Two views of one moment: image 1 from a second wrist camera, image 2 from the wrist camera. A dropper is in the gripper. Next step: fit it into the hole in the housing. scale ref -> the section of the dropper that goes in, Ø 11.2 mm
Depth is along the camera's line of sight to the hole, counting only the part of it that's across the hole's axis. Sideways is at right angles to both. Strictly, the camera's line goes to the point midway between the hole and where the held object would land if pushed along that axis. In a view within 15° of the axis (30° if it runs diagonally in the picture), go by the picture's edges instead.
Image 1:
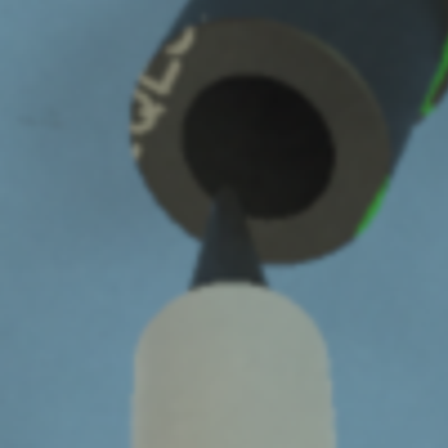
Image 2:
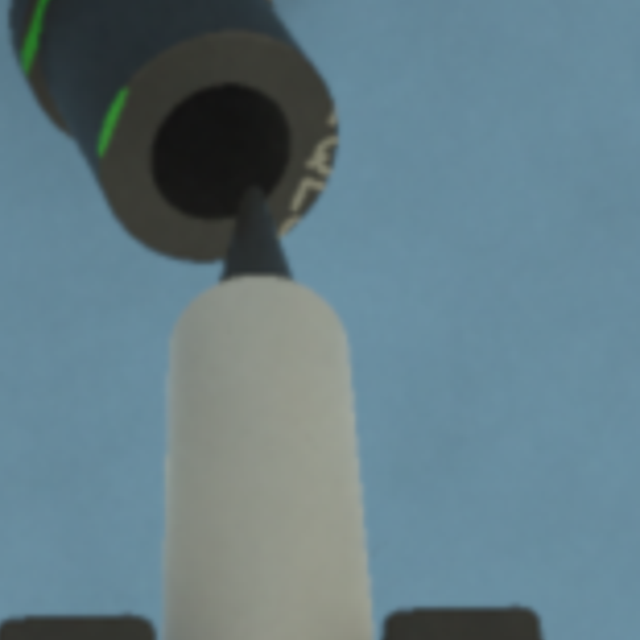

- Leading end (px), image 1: (226, 196)
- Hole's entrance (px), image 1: (257, 148)
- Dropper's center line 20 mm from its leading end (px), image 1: (229, 304)
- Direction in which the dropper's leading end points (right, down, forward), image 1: [-0.04, -0.68, 0.73]
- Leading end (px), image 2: (253, 195)
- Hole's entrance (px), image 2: (221, 153)
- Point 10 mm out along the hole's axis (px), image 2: (247, 195)
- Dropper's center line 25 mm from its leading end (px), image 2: (257, 321)
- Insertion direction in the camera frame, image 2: [-0.32, -0.65, 0.69]
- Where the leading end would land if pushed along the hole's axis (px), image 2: (226, 152)
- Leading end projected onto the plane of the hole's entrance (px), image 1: (251, 148)
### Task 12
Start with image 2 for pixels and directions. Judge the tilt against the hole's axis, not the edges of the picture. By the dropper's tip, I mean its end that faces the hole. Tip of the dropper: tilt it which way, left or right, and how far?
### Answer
14.4° to the left
